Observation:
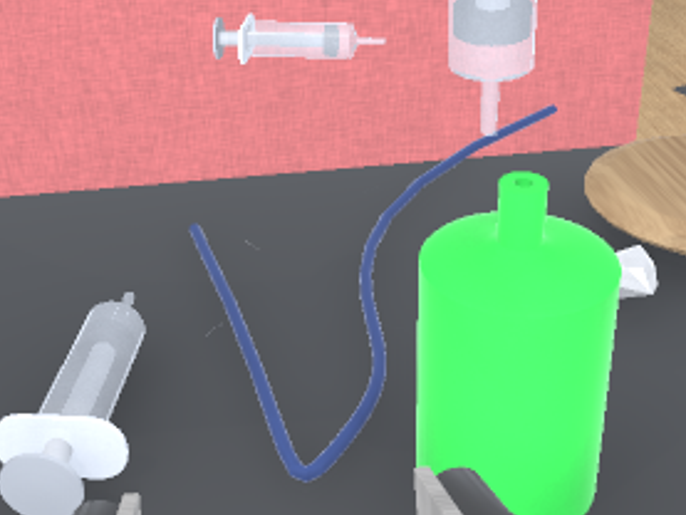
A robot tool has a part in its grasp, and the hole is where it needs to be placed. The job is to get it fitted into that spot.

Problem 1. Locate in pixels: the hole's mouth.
[523, 182]
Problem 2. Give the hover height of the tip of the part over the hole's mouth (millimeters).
10.6
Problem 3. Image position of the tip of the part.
[489, 133]
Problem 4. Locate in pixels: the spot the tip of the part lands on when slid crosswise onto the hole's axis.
[526, 139]
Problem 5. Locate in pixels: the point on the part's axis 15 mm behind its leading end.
[490, 71]
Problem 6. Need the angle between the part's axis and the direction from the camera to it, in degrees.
62
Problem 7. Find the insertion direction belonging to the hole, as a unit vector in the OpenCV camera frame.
[0.04, 0.88, 0.47]
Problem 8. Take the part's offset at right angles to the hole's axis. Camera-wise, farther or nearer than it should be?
Farther
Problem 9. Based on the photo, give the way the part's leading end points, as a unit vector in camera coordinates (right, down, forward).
[0.06, 0.86, 0.51]
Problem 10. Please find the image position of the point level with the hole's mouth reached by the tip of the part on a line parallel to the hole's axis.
[487, 175]
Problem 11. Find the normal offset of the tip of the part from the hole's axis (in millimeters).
8.6
